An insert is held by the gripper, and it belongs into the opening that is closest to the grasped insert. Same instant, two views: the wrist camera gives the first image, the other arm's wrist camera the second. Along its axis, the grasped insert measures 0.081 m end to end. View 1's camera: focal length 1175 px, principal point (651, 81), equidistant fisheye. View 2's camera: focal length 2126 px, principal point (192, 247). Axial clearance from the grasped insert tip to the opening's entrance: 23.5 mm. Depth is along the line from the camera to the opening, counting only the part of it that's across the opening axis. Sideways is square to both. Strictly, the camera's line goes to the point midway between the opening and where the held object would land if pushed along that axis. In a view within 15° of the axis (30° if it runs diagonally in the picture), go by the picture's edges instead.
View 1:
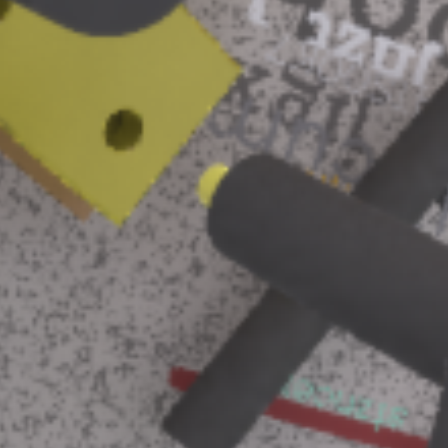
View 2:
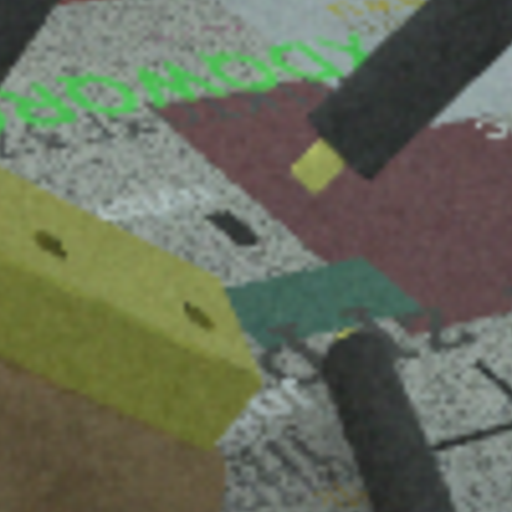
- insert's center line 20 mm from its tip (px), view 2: (416, 72)
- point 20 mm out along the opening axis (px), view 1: (199, 176)
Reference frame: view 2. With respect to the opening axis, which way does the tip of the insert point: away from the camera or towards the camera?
towards
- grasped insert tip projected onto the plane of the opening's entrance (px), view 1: (123, 130)
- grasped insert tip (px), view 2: (303, 181)
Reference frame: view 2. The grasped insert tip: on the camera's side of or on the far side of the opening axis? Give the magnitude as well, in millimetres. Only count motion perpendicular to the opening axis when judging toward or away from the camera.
0.1 mm to the camera's side
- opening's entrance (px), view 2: (200, 317)
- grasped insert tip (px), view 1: (214, 184)
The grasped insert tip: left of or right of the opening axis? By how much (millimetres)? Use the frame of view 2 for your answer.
0.1 mm left
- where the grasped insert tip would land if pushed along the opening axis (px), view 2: (199, 317)
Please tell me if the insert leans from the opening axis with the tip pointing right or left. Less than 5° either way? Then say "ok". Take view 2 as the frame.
left
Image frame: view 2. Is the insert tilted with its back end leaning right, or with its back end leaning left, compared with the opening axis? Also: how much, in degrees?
8° right
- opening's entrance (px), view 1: (124, 130)
